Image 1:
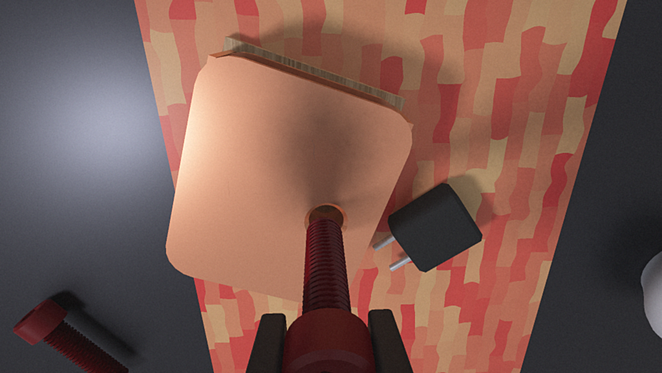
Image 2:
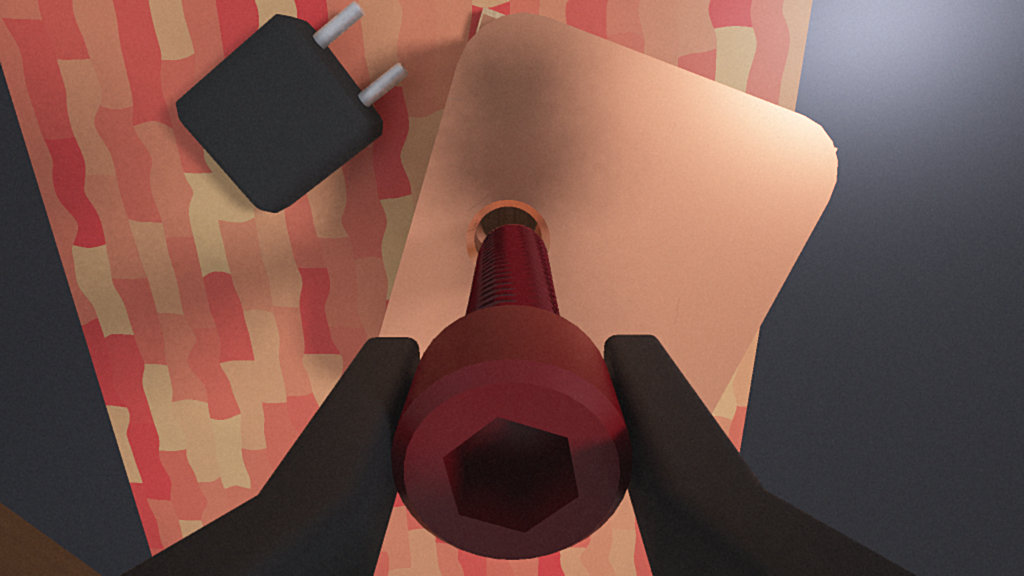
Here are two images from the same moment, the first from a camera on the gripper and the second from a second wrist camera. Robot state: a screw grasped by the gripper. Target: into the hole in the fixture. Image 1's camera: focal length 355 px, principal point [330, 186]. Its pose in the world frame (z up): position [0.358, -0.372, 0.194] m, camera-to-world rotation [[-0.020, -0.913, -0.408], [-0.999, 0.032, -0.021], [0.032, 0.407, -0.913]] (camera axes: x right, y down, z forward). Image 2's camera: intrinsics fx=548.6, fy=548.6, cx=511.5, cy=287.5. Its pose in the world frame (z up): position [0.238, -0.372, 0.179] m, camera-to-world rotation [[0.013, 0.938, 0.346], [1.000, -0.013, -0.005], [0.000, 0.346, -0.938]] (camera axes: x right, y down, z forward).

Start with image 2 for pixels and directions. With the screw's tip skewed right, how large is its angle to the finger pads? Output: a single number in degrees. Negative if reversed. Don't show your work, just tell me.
0
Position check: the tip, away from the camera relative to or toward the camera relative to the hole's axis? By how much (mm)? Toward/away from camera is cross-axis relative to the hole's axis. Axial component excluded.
away, 0.8 mm
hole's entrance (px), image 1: [326, 222]
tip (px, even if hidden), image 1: [324, 231]
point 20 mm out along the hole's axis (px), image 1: [327, 246]
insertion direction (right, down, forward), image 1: [-0.03, -0.41, 0.91]
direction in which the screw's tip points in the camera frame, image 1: [-0.04, -0.41, 0.91]
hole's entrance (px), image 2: [508, 241]
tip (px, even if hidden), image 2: [512, 256]
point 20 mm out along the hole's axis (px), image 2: [507, 267]
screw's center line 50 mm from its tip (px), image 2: [512, 357]
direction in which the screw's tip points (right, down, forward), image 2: [0.00, -0.35, 0.94]
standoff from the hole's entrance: 9.4 mm
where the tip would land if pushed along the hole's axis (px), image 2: [512, 244]
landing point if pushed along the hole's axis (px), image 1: [323, 221]
